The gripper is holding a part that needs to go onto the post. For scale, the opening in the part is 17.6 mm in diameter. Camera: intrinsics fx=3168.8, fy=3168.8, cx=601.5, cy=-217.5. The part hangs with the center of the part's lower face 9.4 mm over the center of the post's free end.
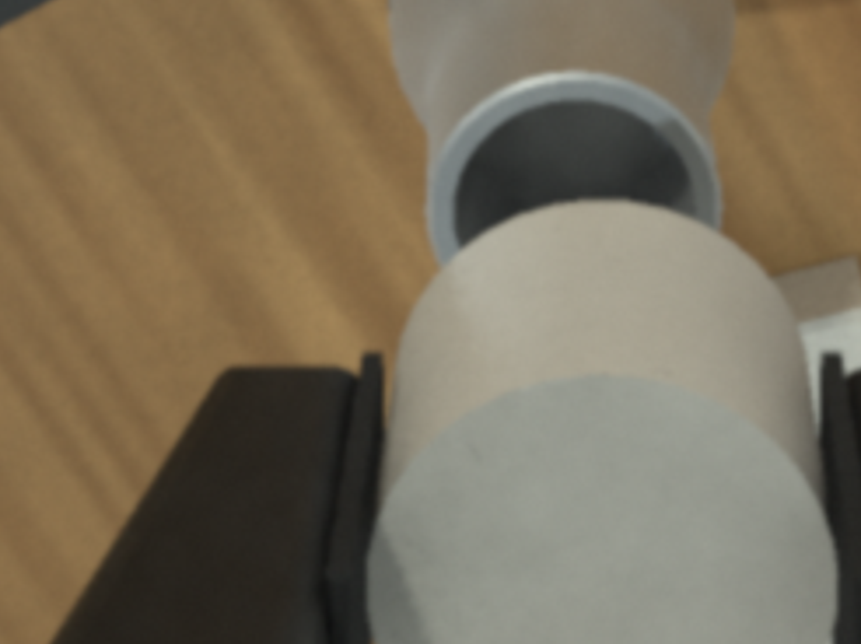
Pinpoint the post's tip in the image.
(574, 212)

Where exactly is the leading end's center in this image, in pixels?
(601, 391)

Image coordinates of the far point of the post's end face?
(583, 346)

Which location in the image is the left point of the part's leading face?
(394, 402)

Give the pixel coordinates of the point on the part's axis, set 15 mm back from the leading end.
(601, 539)

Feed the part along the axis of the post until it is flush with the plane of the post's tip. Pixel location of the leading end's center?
(595, 308)

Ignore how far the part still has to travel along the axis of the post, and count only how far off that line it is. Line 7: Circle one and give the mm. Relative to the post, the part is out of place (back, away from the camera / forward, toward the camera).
Back, away from the camera, 5.6 mm

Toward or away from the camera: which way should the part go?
Toward the camera

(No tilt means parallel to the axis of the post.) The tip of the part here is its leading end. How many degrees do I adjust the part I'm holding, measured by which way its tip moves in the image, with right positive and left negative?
-1.9°

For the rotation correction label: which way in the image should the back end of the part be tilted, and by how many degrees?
Right, 1.9°

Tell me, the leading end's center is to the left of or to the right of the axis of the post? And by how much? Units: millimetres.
right, 0.8 mm

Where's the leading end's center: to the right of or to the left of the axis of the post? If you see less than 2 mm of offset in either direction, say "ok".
ok

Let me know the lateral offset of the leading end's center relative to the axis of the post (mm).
5.7 mm
